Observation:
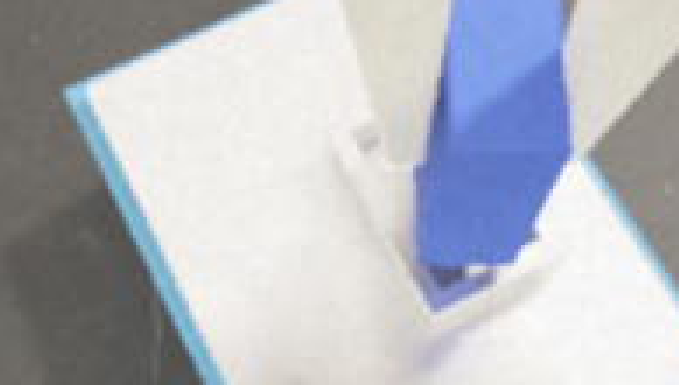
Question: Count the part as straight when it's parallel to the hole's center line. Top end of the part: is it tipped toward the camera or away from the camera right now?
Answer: away
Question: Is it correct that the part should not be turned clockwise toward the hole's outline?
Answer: Yes
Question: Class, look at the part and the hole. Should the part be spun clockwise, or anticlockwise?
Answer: anticlockwise
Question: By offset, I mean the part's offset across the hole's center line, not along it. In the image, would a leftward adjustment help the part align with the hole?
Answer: Yes
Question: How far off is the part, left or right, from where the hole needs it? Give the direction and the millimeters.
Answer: 3.1 mm right
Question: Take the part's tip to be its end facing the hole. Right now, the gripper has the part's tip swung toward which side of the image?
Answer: Left
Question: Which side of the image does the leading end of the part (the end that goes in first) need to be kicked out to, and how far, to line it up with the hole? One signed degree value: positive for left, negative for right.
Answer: -3°
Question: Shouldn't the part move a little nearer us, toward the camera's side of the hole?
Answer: No
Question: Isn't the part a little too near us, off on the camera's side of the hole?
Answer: Yes
